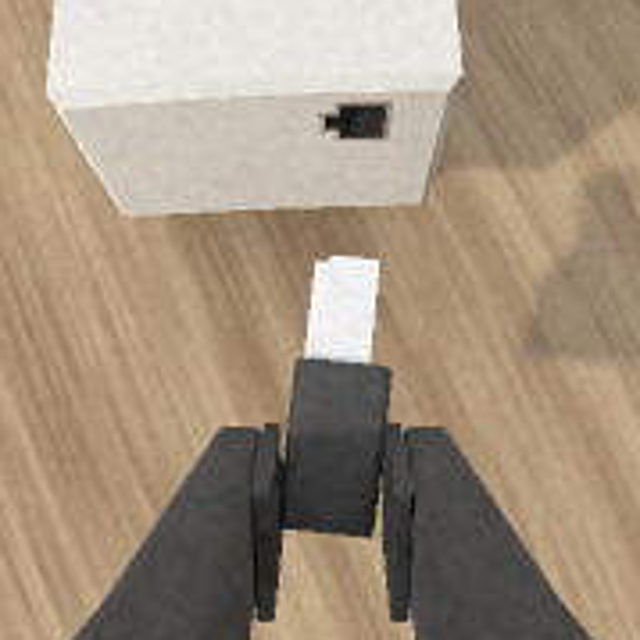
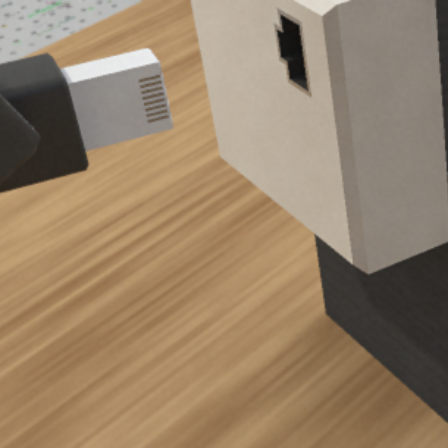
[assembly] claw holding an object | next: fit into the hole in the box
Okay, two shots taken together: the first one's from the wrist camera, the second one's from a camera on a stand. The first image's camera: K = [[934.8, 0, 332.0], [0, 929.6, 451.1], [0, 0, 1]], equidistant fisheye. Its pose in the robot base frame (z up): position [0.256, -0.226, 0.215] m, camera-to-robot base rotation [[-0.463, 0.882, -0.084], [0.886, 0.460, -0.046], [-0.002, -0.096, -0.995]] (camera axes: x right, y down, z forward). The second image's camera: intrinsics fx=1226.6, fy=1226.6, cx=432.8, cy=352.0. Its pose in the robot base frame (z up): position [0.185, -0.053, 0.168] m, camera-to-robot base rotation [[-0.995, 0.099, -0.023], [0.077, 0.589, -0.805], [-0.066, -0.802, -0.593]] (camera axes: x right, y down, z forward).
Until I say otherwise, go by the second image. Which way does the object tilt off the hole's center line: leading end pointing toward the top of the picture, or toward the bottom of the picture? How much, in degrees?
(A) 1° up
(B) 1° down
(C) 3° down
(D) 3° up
C

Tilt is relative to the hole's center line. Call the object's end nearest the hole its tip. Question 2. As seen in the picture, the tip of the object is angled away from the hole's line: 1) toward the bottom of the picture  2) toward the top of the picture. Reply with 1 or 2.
1

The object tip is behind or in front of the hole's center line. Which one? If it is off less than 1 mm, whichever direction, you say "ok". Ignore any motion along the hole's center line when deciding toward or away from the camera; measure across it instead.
Behind

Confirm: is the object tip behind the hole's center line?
Yes

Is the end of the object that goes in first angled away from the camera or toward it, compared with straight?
toward

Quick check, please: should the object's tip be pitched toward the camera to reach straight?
No

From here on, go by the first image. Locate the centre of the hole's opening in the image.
(362, 121)

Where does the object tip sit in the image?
(354, 269)

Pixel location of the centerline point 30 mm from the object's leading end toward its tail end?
(331, 478)

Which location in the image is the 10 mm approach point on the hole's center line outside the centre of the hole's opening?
(365, 182)

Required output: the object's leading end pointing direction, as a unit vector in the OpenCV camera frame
[0.11, -0.99, 0.09]

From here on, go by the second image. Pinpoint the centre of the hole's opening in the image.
(294, 52)

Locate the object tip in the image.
(161, 88)

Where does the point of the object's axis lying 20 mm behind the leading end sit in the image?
(38, 118)

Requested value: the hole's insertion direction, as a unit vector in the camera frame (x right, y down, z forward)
[0.83, -0.38, 0.41]

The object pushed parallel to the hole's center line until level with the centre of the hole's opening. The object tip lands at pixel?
(288, 48)

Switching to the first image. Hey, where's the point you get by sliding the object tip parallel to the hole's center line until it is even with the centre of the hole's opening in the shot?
(348, 121)

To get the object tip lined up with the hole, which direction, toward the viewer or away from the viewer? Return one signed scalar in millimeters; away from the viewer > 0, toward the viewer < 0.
0.2

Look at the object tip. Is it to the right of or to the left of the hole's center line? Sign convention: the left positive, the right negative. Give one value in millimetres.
2.0

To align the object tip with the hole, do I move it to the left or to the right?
Right
